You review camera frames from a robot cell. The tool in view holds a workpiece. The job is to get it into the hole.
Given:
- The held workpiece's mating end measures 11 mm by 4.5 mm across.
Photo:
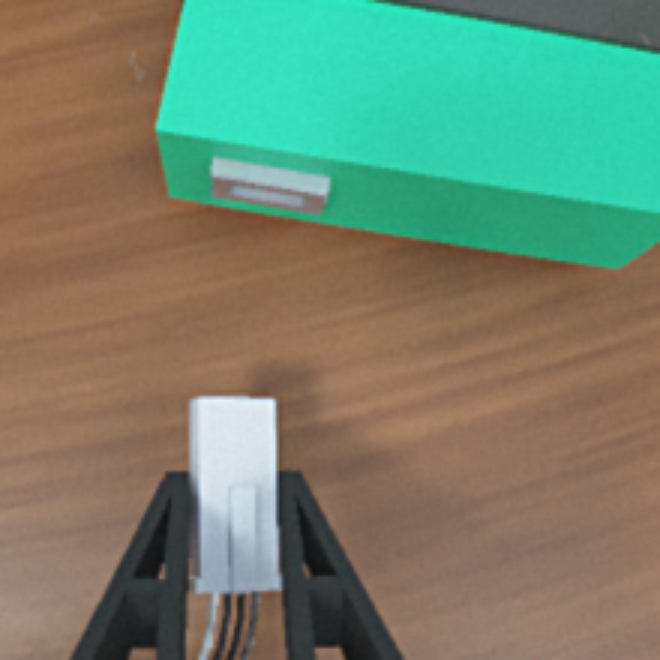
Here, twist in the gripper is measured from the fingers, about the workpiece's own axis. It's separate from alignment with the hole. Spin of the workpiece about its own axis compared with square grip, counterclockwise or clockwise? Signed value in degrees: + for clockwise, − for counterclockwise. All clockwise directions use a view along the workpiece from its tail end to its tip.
21

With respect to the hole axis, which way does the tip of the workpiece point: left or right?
left

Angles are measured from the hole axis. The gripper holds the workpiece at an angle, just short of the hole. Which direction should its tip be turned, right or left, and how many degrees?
Right, 11 degrees

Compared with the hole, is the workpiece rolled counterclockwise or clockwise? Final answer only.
clockwise

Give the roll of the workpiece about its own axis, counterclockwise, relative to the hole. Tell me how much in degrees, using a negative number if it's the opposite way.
-21

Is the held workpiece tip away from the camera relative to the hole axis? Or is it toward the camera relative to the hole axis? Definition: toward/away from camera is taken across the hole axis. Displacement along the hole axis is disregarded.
toward

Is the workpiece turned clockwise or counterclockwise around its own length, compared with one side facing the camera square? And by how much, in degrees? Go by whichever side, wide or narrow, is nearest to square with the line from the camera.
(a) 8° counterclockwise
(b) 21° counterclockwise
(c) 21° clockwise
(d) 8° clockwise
c

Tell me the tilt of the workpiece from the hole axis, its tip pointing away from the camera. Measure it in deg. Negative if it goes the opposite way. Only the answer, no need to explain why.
1

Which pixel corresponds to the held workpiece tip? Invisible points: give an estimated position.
(232, 399)

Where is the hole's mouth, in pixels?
(267, 196)

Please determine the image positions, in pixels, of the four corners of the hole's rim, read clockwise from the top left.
(229, 184), (306, 197), (304, 207), (229, 194)

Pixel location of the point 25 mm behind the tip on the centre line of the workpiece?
(234, 580)

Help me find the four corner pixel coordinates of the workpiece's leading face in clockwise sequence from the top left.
(188, 399), (199, 396), (275, 398), (263, 402)

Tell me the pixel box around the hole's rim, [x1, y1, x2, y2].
[229, 184, 306, 207]

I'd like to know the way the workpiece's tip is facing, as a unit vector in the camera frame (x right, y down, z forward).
[-0.02, -0.93, 0.38]

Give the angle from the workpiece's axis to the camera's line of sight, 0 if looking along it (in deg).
84°

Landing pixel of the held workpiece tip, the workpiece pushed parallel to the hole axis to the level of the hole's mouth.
(269, 188)

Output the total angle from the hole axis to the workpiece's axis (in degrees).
11°
